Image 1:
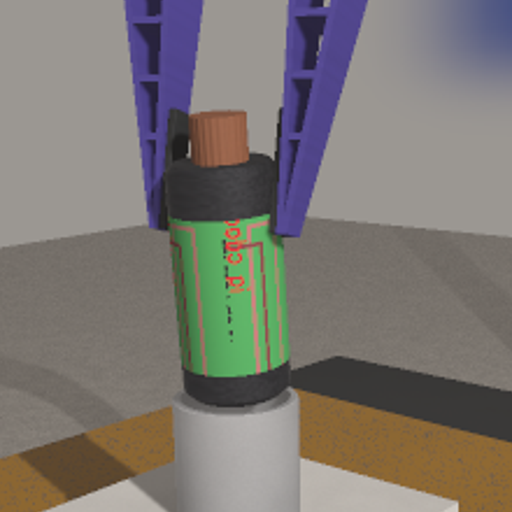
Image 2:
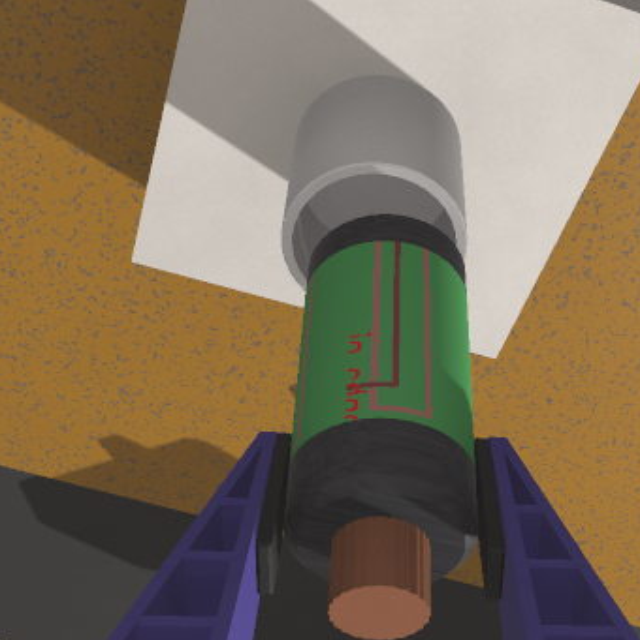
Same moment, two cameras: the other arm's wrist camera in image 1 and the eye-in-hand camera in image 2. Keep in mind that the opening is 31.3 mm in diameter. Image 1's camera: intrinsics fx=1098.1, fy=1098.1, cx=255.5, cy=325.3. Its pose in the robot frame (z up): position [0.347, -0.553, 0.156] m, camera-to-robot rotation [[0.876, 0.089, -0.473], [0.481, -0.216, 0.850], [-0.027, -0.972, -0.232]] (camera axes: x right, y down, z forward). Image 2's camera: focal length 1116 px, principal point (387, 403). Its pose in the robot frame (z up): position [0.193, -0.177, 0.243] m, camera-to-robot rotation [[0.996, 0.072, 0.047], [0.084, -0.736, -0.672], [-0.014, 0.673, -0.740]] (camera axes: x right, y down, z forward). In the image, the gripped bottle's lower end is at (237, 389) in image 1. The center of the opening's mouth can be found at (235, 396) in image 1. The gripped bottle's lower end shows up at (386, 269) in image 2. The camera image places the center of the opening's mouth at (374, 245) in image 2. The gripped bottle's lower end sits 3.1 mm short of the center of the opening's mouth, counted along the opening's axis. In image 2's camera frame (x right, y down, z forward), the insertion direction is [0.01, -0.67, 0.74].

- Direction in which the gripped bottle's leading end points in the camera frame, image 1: [0.07, 0.95, 0.31]
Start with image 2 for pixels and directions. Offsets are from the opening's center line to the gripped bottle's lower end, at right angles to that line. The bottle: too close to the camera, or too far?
Too far
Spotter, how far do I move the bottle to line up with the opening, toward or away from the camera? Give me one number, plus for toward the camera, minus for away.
+3 mm
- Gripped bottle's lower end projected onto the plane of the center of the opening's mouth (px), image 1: (238, 400)
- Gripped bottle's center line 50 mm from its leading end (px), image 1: (224, 212)
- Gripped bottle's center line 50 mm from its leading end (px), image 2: (382, 474)
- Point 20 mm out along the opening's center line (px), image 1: (233, 327)
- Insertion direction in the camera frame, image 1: [0.03, 0.97, 0.23]
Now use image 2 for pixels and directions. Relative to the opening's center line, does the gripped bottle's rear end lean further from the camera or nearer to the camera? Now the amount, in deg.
Further, 5 degrees
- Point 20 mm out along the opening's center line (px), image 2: (371, 309)
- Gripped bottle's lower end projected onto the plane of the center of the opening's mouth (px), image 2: (387, 260)
